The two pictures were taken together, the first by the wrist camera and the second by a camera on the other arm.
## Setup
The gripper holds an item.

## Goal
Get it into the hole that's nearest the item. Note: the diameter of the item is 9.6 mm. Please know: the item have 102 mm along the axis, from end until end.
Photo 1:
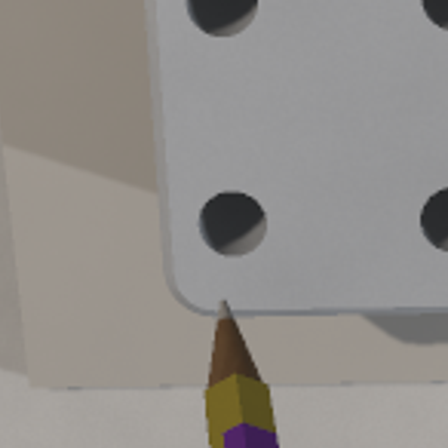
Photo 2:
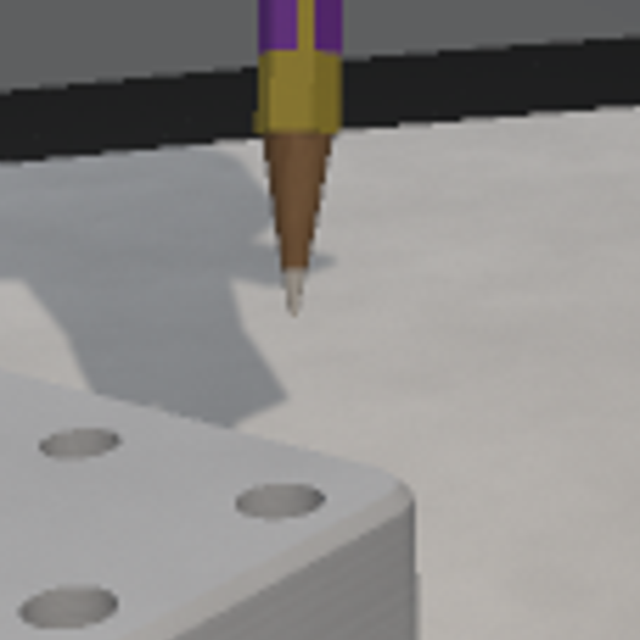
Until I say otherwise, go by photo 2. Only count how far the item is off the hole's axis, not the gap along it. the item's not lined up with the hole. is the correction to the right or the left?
to the left
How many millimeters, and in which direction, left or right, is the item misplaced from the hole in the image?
2.9 mm, right
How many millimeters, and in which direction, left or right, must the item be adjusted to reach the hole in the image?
2.9 mm, left
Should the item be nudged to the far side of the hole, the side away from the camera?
No
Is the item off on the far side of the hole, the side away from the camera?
Yes
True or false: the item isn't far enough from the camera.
False
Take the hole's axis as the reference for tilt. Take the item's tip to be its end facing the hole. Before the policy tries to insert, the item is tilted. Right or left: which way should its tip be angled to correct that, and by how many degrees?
Right, 5 degrees
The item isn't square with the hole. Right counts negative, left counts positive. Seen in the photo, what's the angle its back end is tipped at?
-5°
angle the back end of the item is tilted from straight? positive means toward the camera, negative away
-18°
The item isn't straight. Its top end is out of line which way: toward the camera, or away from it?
away
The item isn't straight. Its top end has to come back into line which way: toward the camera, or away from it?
toward
